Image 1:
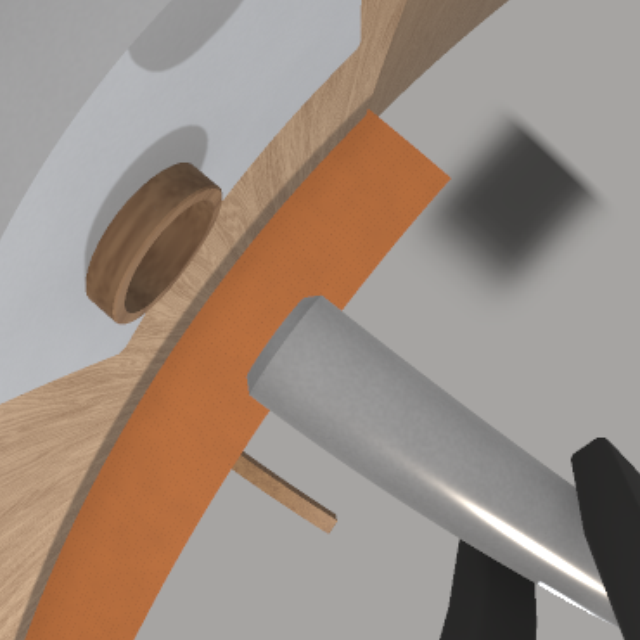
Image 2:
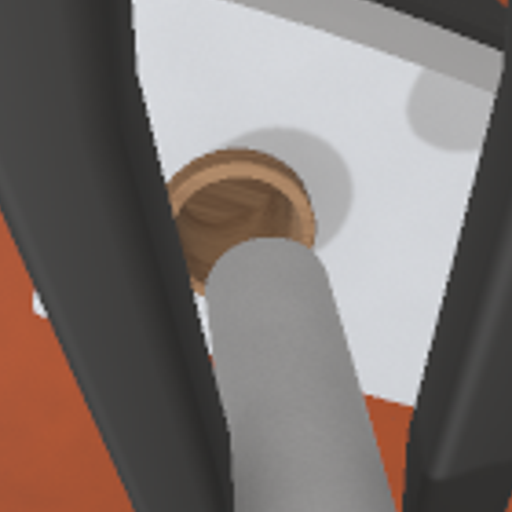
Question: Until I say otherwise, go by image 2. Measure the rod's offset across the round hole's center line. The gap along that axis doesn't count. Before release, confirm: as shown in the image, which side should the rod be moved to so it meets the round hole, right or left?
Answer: Left
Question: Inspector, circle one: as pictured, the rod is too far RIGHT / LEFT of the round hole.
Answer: Right
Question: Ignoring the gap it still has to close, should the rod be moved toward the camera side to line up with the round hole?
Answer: No
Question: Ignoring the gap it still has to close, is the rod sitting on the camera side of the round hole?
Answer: Yes
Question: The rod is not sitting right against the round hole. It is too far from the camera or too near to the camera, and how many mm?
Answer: Too near to the camera, by 2.5 mm.
